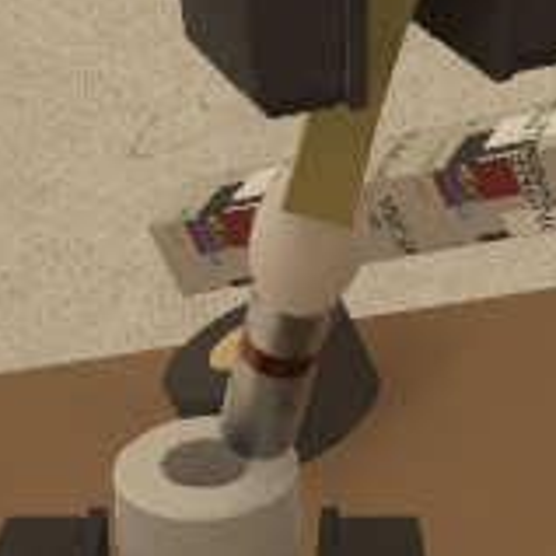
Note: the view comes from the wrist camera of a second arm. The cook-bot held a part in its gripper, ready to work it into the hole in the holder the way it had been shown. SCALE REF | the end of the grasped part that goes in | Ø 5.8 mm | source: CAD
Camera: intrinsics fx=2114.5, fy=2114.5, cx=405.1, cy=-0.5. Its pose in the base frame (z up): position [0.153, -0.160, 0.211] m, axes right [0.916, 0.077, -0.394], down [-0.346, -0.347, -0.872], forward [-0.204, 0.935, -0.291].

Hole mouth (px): (206, 462)
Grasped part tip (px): (256, 432)
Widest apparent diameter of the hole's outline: 91 px
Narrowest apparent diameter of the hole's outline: 49 px
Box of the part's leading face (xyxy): [217, 403, 294, 462]
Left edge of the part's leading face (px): (217, 428)
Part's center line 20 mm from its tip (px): (311, 230)
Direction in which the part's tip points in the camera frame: [-0.23, 0.80, 0.55]
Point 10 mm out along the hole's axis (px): (201, 340)
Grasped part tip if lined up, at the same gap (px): (205, 449)
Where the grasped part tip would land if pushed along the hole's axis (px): (256, 444)
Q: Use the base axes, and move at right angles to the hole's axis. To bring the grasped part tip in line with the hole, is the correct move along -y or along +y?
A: -y
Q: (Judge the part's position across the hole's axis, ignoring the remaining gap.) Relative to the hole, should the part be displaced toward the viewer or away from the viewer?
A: Toward the viewer
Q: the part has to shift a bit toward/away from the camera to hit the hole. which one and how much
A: toward, 2.0 mm
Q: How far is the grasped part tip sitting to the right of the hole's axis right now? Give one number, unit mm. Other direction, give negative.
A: 3.7
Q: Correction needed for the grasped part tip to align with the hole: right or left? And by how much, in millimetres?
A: 3.7 mm left
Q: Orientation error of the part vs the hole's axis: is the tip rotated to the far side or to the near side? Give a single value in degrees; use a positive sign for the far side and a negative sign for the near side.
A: 15
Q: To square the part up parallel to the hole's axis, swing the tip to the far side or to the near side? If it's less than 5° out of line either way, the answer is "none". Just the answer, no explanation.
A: Near side
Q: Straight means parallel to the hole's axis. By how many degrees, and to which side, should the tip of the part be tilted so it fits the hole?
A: 12° to the right
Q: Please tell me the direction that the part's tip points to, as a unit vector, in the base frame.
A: [-0.60, 0.22, -0.77]
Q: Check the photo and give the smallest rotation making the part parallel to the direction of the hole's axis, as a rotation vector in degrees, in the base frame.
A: [-12, -14, 5]
